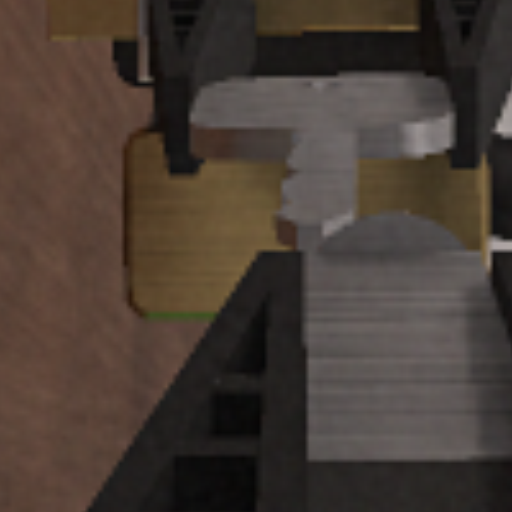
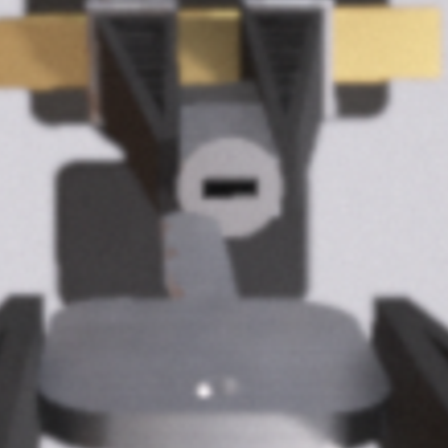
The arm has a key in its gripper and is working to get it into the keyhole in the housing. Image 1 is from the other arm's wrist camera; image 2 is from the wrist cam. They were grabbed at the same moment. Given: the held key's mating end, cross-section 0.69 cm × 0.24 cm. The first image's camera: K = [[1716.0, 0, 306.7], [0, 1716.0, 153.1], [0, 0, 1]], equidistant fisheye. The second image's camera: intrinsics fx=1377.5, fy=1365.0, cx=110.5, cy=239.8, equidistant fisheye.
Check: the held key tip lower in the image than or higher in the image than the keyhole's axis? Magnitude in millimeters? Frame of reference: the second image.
0 mm
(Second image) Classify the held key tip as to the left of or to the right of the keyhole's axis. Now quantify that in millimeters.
6 mm left
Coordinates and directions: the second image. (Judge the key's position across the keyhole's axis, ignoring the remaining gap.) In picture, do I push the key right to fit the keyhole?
Yes
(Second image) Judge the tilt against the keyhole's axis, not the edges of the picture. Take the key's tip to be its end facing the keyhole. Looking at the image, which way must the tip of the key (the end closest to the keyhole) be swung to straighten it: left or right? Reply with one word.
right
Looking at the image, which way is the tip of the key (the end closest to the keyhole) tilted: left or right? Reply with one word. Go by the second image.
left
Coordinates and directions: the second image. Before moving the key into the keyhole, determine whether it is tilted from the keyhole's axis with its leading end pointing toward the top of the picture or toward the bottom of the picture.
down
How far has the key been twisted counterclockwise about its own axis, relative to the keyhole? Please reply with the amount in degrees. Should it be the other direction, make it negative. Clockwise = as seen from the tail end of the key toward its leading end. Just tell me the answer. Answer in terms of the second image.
-2.4
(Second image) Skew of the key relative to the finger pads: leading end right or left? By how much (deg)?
0.0°
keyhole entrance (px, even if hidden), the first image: (391, 301)
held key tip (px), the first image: (310, 237)
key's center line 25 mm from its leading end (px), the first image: (317, 163)
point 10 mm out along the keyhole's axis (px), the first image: (384, 257)
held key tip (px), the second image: (186, 222)
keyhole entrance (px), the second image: (230, 188)
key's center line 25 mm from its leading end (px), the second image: (196, 288)
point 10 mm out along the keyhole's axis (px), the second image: (233, 209)
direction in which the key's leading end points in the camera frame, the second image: [0.01, -0.27, 0.96]
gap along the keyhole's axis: 16 mm
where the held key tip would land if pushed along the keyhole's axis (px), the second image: (185, 187)
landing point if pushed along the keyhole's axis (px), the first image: (312, 304)
